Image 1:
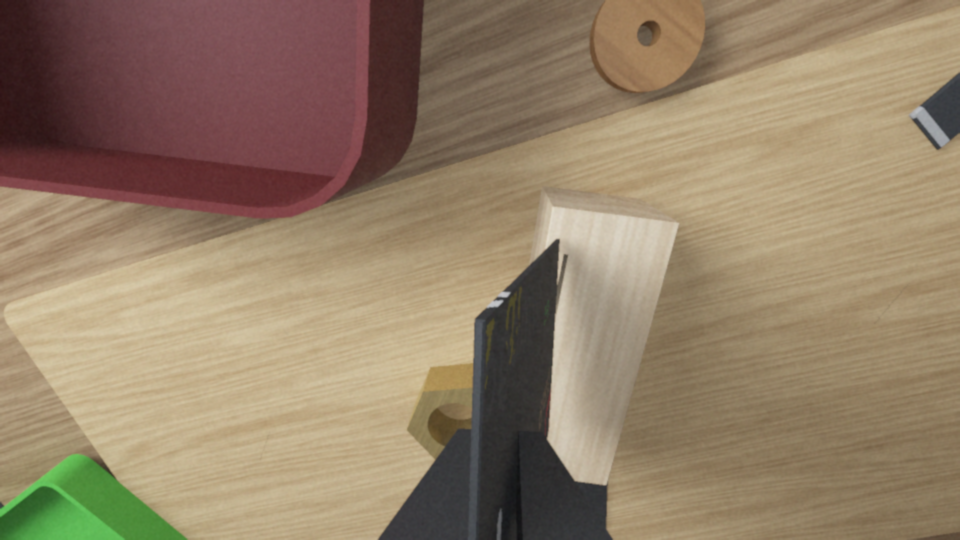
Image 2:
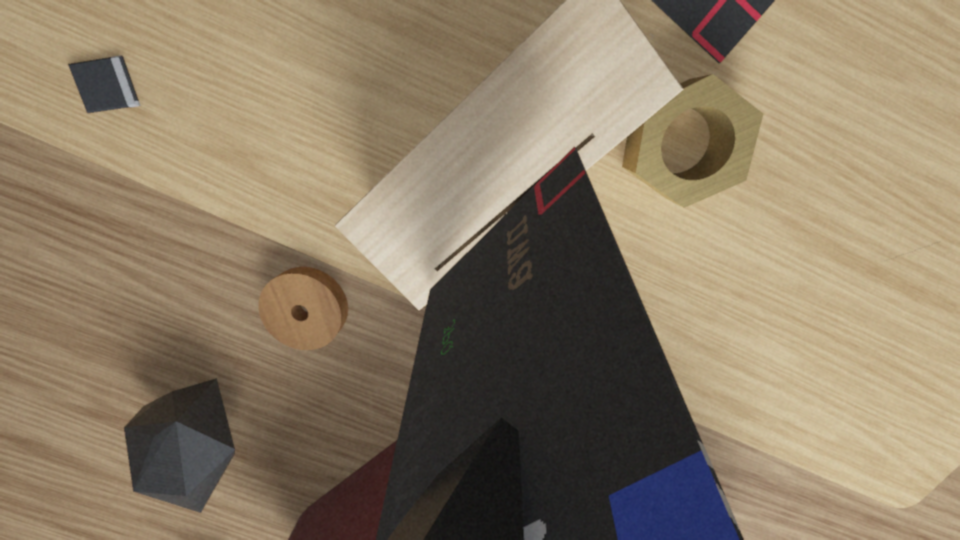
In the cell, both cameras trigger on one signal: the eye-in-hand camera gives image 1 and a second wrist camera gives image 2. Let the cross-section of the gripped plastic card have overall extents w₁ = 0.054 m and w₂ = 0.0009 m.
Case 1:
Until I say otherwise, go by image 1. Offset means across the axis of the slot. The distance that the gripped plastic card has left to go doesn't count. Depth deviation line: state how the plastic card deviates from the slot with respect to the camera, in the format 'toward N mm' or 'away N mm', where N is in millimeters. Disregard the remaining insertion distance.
toward 5.0 mm

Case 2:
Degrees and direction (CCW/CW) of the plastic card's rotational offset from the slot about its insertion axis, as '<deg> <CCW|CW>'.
7 CCW

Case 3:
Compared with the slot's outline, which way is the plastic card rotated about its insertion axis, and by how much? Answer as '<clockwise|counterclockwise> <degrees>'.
counterclockwise 7

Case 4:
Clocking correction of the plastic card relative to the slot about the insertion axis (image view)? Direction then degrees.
CW 7 deg

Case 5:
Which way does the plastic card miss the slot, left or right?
right

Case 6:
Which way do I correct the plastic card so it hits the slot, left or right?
left

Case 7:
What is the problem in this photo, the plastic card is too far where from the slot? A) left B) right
B

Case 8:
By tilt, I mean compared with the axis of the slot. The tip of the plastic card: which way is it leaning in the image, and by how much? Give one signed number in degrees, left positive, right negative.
-8°

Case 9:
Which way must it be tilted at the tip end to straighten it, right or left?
left

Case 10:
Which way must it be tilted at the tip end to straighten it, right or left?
left

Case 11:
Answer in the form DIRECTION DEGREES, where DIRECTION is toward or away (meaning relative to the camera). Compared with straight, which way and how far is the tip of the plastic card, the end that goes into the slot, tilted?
away 13

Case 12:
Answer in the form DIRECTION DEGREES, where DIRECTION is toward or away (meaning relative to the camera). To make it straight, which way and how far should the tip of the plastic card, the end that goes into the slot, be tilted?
toward 13

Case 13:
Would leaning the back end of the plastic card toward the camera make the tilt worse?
Yes
